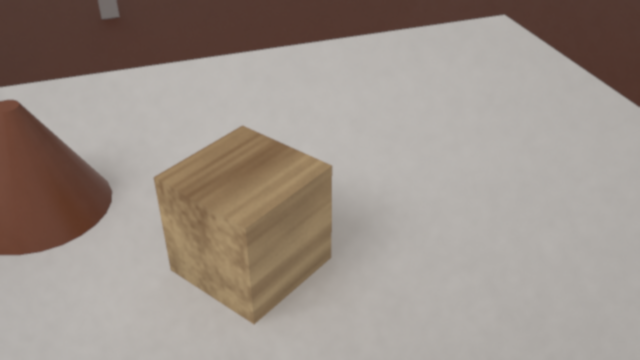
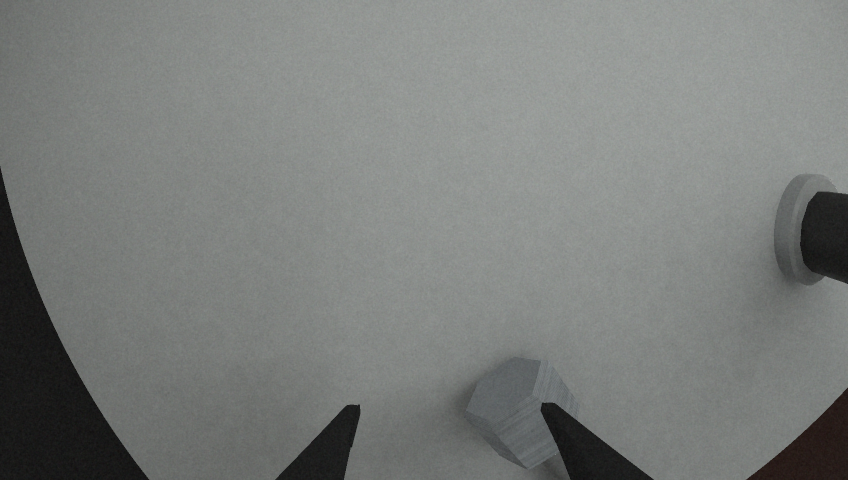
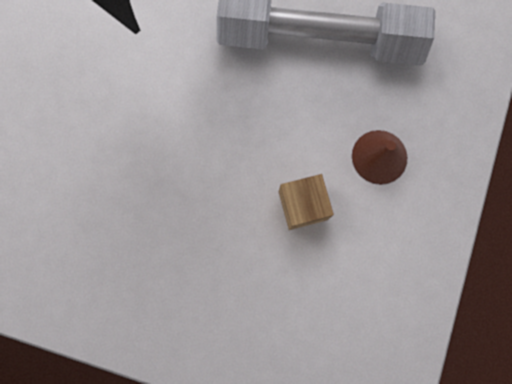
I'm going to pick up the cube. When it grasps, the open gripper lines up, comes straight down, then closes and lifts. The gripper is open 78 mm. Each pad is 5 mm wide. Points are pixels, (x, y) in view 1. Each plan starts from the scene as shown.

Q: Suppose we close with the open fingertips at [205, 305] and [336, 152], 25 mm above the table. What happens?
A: It's held firmly, and lifts cleanly.

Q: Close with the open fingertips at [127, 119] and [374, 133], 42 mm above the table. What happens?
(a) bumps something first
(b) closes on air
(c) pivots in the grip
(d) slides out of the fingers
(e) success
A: b

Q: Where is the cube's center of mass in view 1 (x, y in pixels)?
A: [248, 220]

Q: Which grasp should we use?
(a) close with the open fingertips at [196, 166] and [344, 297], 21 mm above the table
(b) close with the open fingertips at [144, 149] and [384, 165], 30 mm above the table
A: (a)

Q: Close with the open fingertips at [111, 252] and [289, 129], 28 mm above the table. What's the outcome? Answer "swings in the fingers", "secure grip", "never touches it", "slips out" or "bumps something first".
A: secure grip

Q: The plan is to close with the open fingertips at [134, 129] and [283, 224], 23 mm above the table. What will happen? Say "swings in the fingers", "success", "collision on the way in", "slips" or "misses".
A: collision on the way in

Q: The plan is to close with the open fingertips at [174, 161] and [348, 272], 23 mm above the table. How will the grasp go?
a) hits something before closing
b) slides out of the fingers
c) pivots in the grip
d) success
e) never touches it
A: d

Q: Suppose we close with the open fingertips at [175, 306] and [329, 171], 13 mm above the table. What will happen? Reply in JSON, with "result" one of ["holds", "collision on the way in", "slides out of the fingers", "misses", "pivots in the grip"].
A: {"result": "holds"}

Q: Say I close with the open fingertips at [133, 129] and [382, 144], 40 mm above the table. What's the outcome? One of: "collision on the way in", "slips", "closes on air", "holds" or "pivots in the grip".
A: closes on air

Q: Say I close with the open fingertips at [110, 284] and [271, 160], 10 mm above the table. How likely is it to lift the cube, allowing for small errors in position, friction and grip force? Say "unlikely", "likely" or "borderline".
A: borderline
